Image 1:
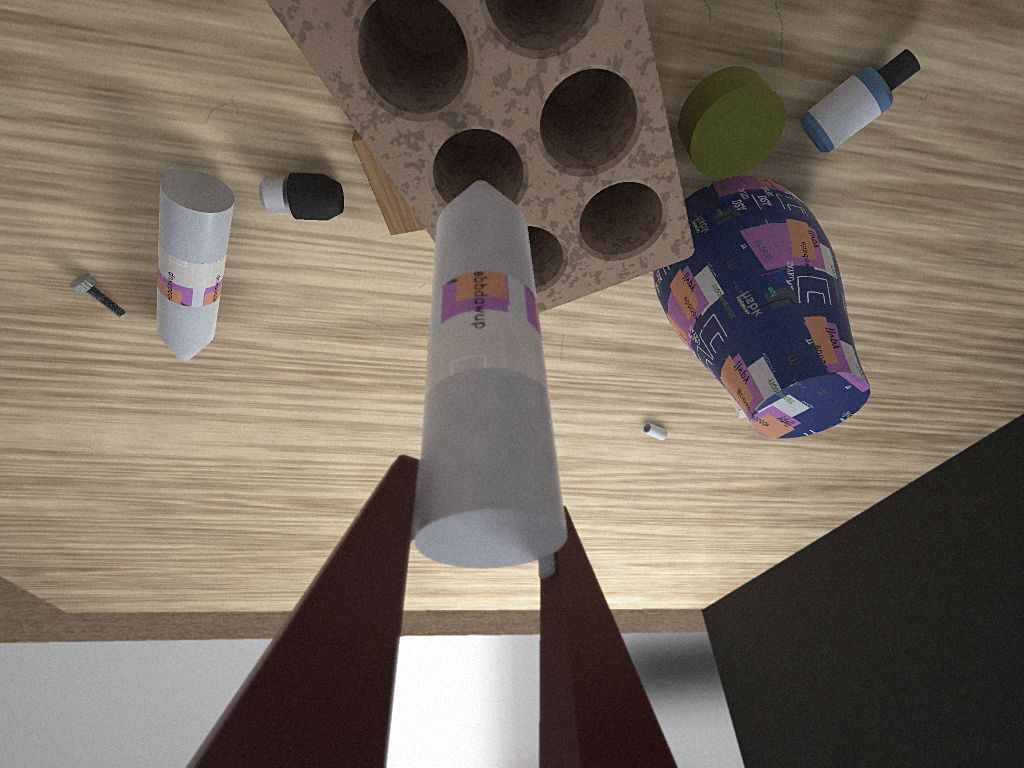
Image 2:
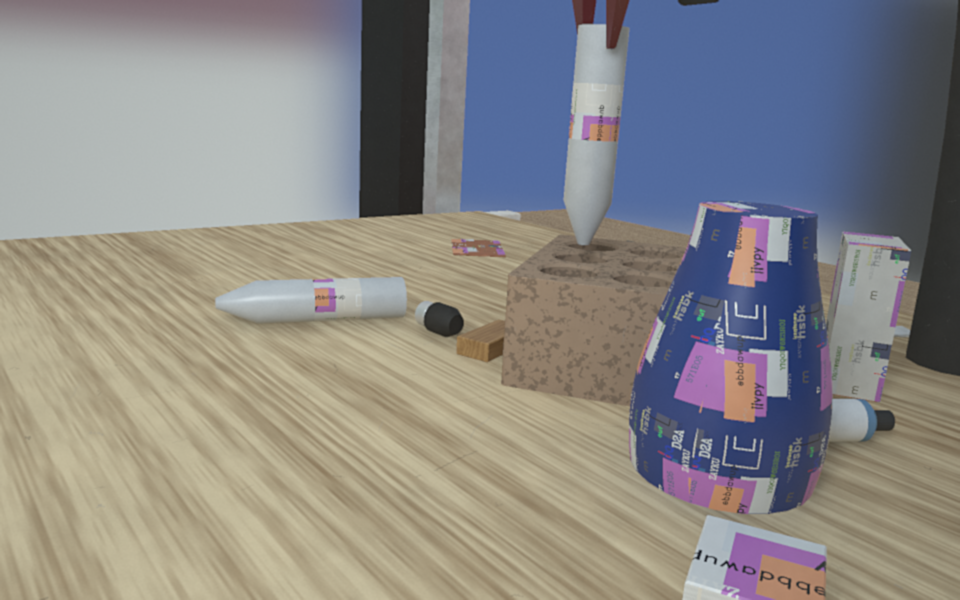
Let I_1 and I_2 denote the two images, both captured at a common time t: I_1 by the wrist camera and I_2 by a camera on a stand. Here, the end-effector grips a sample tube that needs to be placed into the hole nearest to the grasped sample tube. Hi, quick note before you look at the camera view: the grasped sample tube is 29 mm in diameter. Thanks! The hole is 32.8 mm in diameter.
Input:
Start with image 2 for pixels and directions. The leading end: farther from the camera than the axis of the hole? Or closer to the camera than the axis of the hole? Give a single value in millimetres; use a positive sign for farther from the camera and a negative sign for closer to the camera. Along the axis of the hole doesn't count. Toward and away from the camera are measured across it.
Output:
0
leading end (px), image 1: [480, 190]
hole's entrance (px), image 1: [478, 177]
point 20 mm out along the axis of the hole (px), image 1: [479, 208]
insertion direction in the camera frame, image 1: [-0.05, -0.78, 0.63]
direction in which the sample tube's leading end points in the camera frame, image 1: [-0.06, -0.78, 0.63]
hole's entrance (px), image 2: [581, 256]
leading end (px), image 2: [583, 243]
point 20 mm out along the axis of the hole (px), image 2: [584, 224]
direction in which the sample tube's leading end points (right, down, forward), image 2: [-0.06, 0.96, 0.26]
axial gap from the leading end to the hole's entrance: 8 mm
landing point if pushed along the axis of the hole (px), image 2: [582, 257]
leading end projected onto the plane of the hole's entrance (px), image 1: [480, 177]
